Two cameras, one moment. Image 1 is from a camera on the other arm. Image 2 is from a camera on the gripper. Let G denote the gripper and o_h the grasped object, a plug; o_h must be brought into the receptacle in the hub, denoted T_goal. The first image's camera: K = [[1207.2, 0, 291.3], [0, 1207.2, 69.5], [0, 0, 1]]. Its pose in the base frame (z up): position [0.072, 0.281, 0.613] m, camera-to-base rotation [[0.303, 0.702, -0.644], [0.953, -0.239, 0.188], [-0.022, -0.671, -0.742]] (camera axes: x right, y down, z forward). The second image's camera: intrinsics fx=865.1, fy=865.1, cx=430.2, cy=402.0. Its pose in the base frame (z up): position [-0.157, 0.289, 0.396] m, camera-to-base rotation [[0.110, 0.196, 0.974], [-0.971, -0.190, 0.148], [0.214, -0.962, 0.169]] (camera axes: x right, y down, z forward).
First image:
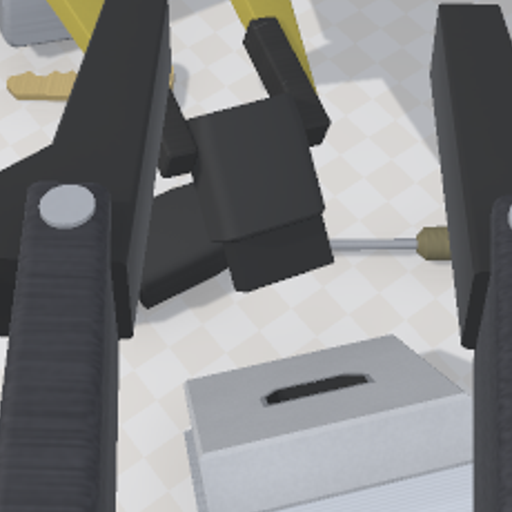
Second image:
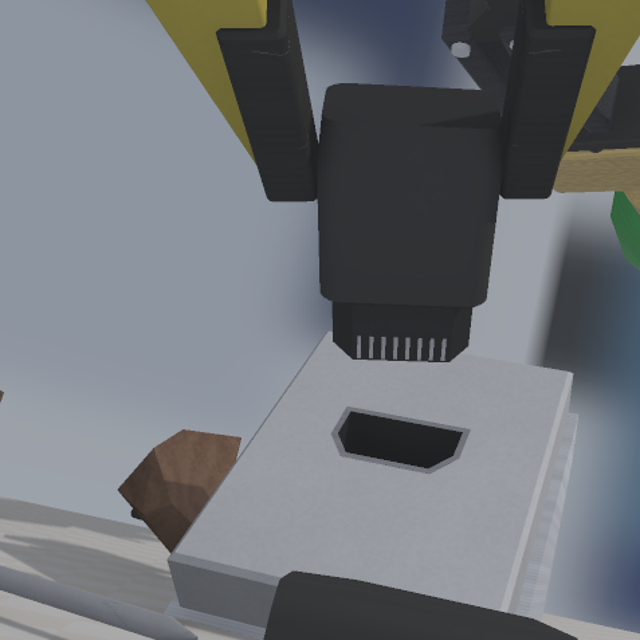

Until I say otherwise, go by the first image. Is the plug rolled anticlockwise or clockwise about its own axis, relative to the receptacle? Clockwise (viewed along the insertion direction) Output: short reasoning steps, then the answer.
Across its tip, its midline runs from (237, 292) to (323, 262)
Matched to the receptacle, that would run from (233, 290) to (328, 263)
So it's rolled about 18° anticlockwise
=> anticlockwise
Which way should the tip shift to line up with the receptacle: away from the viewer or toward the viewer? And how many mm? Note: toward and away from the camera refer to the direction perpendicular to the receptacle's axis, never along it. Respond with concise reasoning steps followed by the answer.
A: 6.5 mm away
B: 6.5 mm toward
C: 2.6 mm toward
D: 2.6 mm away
The first image: tip at (281, 277), receptacle at (315, 387)
The second image: tip at (400, 341), receptacle at (396, 440)
Let g be the gap along the axis, d the offset away from the first image's camera, and s the offset to the right in the first image
s ≈ -2.3 mm
In the first image it looks 20.5 mm out along the axis: 0.97 g + 0.24 d = 20.5
In the second image it looks 13.4 mm out along the axis: 0.76 g - 0.59 d + 0.28 s = 13.4
Solving: g = 20.5 mm, d = 2.6 mm
=> C
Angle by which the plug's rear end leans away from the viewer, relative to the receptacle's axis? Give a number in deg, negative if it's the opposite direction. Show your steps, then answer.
If it were straight, the plug would be seen about 82° from end-on
It's seen about 82° from end-on
Its rear end leans 82 - 82 = 0°
=> 0
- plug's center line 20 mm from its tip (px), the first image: (253, 171)
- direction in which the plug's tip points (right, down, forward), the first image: [0.26, 0.97, -0.02]
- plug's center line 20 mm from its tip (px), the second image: (407, 207)
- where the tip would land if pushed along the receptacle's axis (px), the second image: (403, 454)
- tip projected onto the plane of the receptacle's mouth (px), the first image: (302, 387)
